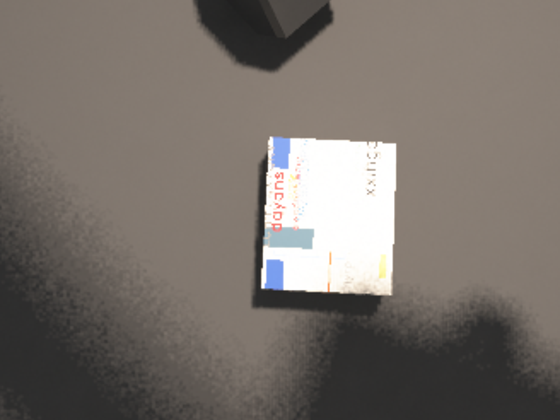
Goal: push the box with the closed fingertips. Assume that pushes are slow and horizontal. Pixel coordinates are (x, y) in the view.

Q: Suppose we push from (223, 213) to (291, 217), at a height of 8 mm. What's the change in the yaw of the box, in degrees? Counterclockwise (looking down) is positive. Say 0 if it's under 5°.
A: 0
